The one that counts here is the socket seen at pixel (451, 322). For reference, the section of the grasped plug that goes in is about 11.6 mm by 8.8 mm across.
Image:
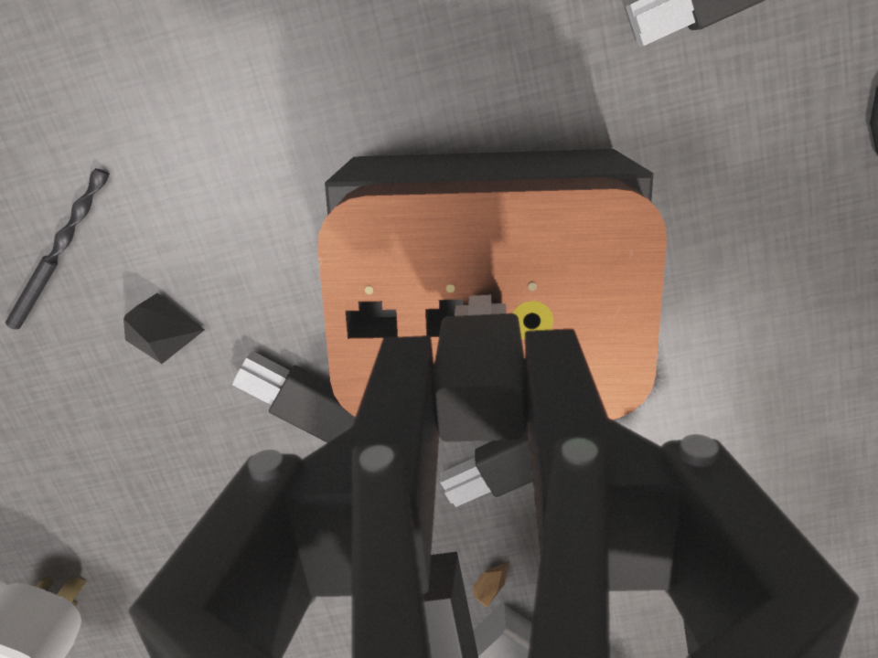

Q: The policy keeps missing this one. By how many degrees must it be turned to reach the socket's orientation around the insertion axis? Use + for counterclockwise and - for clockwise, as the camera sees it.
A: -2°
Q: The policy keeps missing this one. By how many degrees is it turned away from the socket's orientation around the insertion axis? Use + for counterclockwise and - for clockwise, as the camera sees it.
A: 2°
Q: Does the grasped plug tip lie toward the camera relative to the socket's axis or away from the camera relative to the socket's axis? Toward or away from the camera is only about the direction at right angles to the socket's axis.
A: Toward
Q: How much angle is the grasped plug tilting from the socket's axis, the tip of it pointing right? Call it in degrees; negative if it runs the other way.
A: 1
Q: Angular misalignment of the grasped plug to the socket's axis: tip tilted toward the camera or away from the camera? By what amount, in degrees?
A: 2 degrees away
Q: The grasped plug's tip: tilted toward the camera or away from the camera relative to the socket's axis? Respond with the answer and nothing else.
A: Away
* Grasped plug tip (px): (481, 317)
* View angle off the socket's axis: 20 degrees
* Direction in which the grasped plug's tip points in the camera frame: [0.06, -0.32, 0.94]
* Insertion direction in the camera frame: [0.03, -0.36, 0.93]
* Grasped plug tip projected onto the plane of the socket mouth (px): (481, 314)
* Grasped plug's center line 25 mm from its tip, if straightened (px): (484, 360)
